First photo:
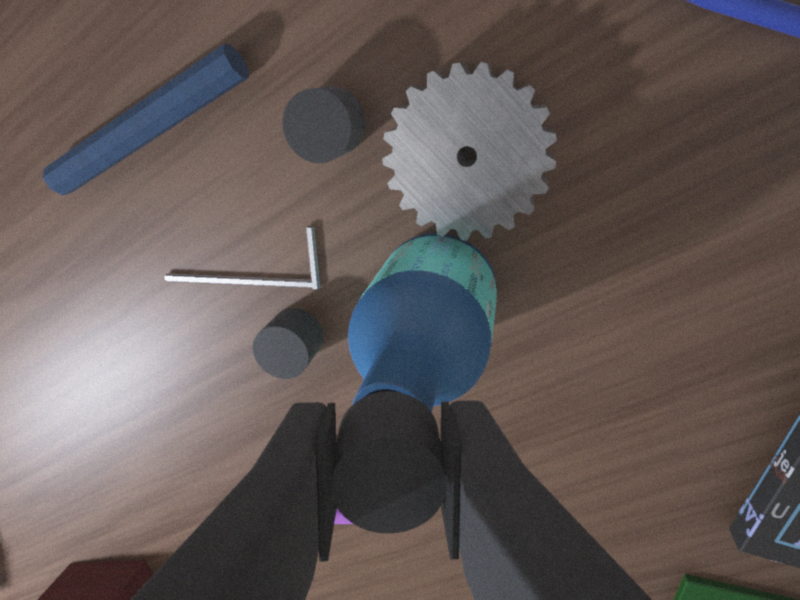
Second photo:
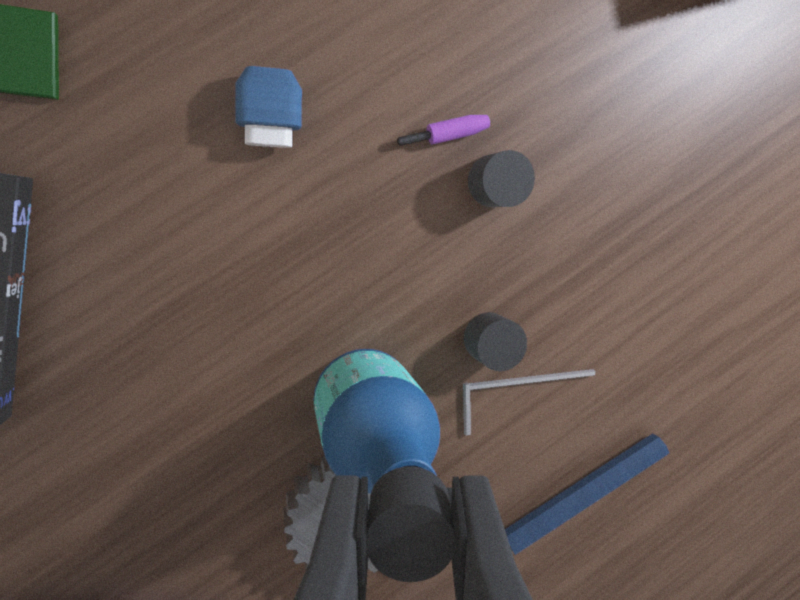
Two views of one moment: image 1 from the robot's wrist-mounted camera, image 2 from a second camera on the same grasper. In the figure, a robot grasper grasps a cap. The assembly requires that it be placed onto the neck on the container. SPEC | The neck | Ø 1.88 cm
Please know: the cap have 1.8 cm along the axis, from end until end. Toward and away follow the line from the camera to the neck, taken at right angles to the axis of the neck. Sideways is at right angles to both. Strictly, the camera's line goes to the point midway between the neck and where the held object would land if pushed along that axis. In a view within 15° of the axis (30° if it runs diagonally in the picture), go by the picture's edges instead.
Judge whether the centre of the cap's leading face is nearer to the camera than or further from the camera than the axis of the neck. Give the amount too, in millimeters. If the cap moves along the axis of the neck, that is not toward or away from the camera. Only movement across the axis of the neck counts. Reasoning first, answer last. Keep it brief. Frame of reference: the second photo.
The second photo: leading end at (409,501), neck at (408,489)
The first photo: leading end at (388,435), neck at (389,417)
Let g be the gap along the axis, d the offset away from the second photo's camera, and s the offset to the right in the second photo
s ≈ -1.2 mm
In the second photo it looks 3.0 mm out along the axis: 0.53 g + 0.85 d + 0.01 s = 3.0
In the first photo it looks 3.8 mm out along the axis: 0.61 g - 0.6 d + 0.52 s = 3.8
Solving: g = 6.7 mm, d = -0.6 mm
So: nearer, 0.6 mm
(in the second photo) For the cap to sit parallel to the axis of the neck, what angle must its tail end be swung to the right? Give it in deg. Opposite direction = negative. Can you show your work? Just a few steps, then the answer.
Leading end at (409,501)
10 mm back along its center line: (410,524)
If it were straight, that would be at (418,521)
The difference has a component of 8.9 px to the left
At about 3.82 px/mm, that's 8.9 / 3.82 = 2.3 mm
Its tail end leans asin(2.3 / 10) = 13° that way, so its leading end points to the right
So: 13
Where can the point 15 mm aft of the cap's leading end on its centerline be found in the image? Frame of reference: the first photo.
(388,477)
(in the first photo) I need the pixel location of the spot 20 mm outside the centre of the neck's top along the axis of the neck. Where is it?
(367,473)
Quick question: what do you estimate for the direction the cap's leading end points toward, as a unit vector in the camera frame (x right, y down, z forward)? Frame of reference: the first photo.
[-0.02, -0.33, 0.94]
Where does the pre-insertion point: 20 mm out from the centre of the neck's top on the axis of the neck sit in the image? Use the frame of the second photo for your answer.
(426,528)
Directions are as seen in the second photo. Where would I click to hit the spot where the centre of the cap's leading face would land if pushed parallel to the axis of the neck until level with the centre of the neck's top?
(403,490)
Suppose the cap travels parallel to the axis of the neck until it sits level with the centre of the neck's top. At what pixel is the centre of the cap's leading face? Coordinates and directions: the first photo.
(394,418)
